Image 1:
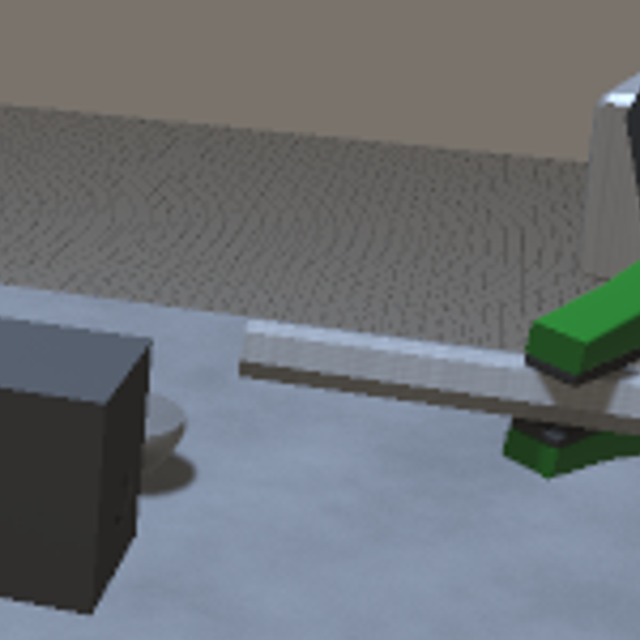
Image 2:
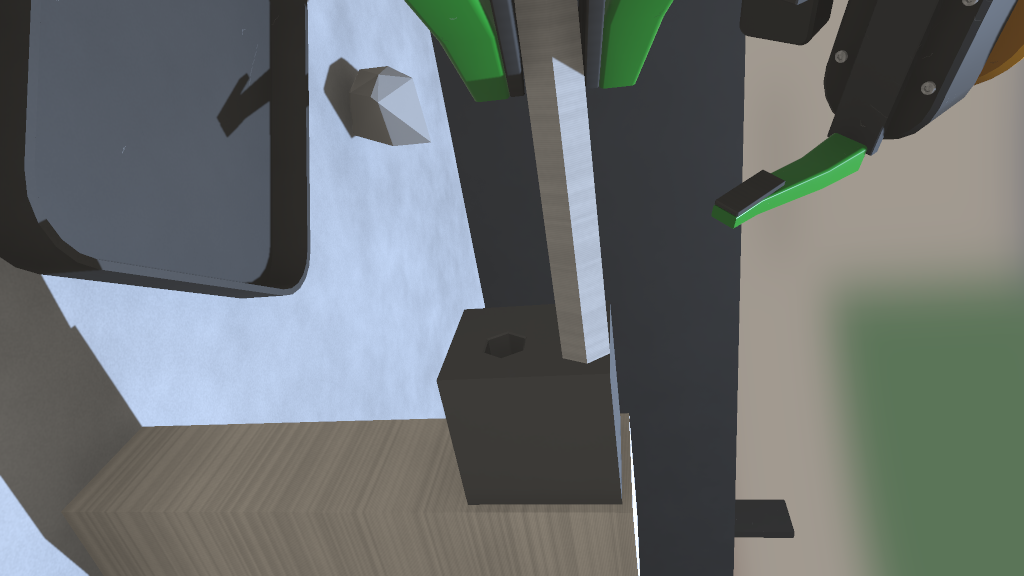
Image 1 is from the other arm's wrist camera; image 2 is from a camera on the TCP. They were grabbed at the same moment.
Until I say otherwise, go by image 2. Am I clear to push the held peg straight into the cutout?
Not yet. Twist the held peg 5.9° clockwise, as seen from its back end. Shift the held peg 15.6 mm to the left and 26.2 mm away from the viewer. Then guide it straight in.
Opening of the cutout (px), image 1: [123, 500]
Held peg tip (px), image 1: [244, 348]
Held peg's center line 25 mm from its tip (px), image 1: [395, 369]
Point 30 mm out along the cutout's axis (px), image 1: [304, 531]
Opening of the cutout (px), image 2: [504, 344]
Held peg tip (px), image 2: [585, 347]
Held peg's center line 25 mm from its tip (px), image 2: [570, 217]
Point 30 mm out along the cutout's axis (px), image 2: [482, 221]
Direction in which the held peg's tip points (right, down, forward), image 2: [0.15, 0.88, 0.46]
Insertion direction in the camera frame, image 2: [0.15, 0.88, 0.46]
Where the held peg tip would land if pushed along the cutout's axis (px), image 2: [592, 408]
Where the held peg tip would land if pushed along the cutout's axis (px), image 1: [165, 337]

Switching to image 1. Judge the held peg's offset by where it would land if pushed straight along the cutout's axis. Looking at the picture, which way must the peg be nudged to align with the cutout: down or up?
Down

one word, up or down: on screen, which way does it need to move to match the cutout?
down

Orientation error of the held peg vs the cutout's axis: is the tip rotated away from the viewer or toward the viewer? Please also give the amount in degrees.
0.0°
